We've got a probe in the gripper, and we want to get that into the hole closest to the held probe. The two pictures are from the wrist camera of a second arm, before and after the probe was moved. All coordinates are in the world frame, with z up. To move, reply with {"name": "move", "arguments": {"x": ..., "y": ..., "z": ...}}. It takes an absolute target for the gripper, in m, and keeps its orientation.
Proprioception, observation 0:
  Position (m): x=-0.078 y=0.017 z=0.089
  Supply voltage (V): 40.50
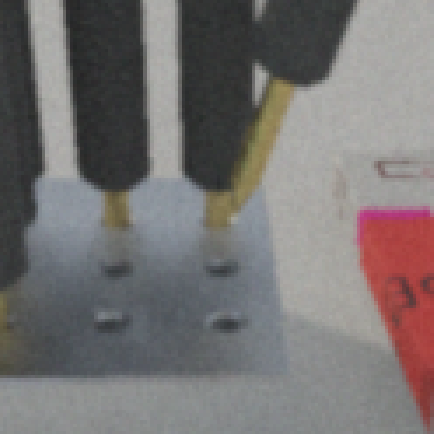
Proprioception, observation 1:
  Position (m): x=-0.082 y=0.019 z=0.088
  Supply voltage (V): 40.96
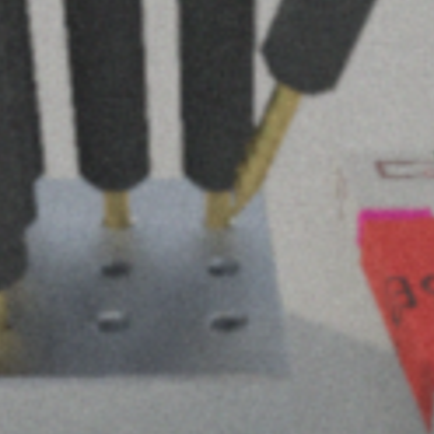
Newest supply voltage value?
40.96 V

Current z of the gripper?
0.088 m
